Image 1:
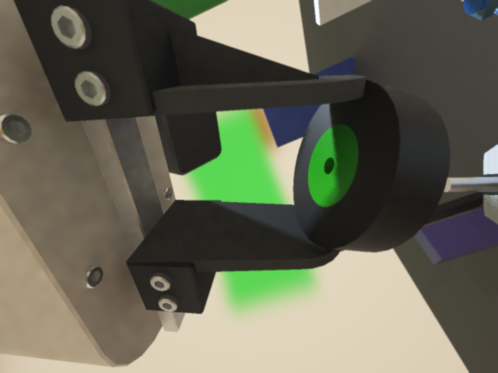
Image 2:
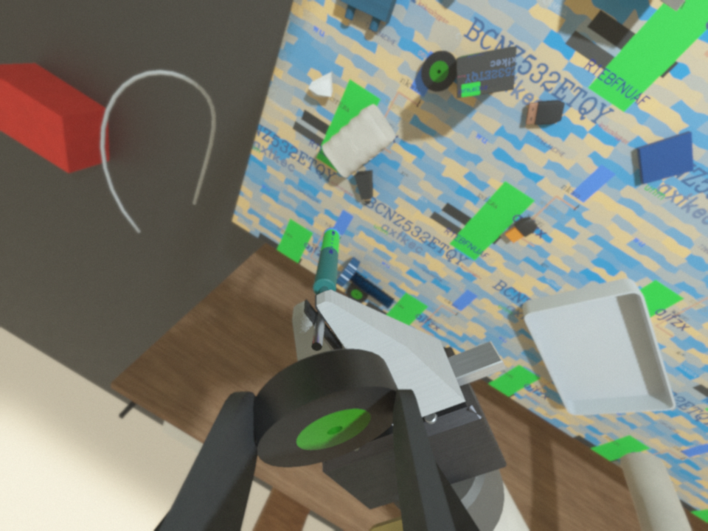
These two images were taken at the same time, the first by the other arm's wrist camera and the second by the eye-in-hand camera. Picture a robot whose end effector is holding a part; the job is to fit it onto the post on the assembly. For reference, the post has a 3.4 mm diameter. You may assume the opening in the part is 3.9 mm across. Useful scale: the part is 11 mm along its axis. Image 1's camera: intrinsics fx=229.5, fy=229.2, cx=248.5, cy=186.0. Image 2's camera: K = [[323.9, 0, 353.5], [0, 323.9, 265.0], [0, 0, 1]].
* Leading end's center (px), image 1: [368, 173]
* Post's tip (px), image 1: [445, 184]
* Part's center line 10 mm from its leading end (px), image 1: [331, 166]
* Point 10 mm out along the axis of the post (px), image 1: [398, 185]
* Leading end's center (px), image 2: [323, 390]
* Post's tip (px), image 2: [316, 346]
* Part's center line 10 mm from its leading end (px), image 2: [334, 427]
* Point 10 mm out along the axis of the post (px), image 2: [313, 369]
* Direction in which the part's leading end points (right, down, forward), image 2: [-0.32, -0.63, 0.71]
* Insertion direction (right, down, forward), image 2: [-0.02, -0.43, 0.90]
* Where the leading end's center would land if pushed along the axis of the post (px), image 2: [327, 347]
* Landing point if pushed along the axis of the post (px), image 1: [451, 172]

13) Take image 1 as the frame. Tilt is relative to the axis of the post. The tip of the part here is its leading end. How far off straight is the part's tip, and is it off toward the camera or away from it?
22°, away from the camera

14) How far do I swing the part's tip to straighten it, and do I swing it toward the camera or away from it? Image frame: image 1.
22°, toward the camera

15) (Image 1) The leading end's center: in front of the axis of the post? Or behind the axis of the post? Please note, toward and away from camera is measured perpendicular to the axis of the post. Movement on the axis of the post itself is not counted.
In front

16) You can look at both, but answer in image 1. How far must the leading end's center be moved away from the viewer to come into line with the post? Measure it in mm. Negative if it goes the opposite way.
1.7

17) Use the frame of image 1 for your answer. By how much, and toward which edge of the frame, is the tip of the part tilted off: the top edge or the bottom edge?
9° toward the bottom edge

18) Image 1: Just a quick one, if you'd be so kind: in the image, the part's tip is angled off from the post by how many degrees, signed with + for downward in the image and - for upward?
+9°

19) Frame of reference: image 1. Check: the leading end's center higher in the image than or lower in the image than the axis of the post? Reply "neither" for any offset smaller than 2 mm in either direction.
Higher

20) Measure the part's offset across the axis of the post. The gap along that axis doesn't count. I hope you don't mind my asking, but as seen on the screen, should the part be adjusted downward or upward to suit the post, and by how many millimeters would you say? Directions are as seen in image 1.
Downward, 2.8 mm

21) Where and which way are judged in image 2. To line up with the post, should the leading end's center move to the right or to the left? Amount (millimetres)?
Left, 3.3 mm

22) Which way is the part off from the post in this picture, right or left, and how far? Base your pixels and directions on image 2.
Right, 3.3 mm
